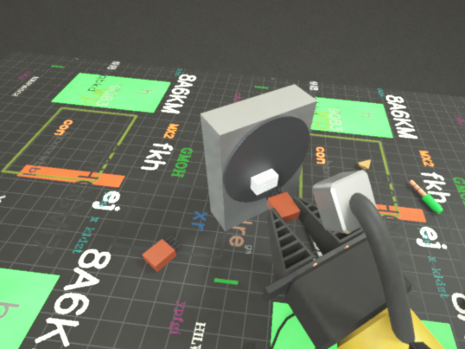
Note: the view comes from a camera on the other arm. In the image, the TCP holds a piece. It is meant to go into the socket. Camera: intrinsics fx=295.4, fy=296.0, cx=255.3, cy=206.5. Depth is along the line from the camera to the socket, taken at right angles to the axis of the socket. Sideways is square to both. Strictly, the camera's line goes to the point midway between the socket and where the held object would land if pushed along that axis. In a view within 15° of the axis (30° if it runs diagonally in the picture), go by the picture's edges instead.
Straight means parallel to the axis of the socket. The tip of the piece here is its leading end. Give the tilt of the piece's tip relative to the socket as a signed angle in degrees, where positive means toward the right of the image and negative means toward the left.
+7°
